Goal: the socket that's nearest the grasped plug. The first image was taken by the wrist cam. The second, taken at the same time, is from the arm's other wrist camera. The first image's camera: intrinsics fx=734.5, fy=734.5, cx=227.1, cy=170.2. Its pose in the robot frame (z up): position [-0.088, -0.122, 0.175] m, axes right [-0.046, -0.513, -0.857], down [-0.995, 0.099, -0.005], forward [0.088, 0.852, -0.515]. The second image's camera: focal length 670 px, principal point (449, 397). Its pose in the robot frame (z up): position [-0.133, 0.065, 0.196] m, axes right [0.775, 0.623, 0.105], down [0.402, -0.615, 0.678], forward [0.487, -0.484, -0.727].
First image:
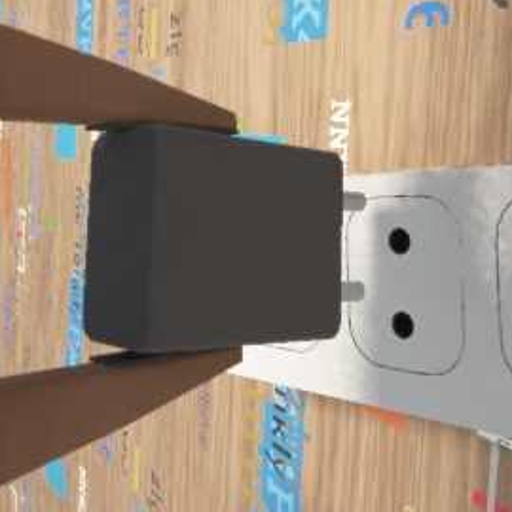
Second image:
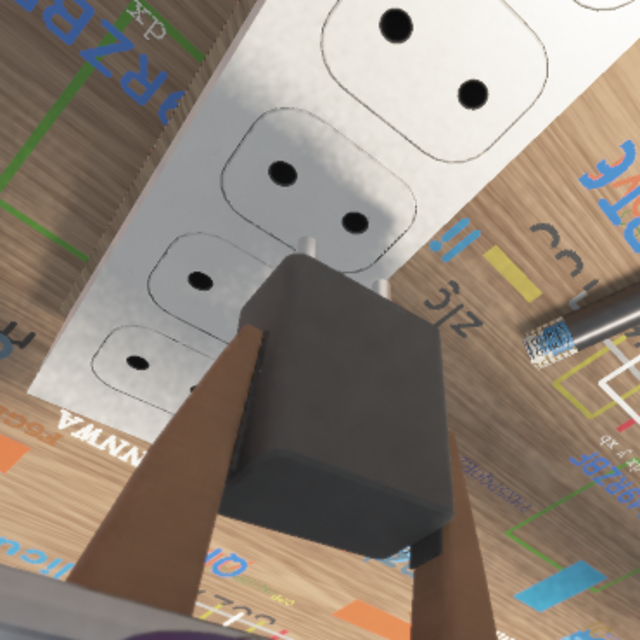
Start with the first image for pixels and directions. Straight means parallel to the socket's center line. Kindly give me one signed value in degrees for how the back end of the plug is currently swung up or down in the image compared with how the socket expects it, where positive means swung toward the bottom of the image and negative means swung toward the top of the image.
-4.6°

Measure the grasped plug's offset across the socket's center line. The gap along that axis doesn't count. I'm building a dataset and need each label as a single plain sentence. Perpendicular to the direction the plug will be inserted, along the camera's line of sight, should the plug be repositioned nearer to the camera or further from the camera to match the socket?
It should be repositioned further from the camera.

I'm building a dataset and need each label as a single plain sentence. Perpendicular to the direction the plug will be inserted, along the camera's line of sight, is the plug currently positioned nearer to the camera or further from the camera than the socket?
It is positioned nearer to the camera.
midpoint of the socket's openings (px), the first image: (400, 283)
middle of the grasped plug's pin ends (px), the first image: (359, 246)
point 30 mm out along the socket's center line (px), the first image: (309, 295)
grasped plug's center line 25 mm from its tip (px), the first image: (274, 242)
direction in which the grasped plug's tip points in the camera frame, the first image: [0.77, 0.09, 0.63]
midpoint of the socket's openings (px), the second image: (320, 199)
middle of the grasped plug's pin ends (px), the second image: (345, 264)
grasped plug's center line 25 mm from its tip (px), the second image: (342, 351)
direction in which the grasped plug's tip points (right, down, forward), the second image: [-0.07, -0.79, 0.61]
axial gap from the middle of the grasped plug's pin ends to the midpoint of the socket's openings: 14.8 mm
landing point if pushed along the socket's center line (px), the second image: (352, 223)
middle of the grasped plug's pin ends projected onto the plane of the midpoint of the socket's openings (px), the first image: (401, 243)

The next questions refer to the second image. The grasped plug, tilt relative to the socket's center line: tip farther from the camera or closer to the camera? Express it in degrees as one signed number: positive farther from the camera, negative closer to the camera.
-1.3
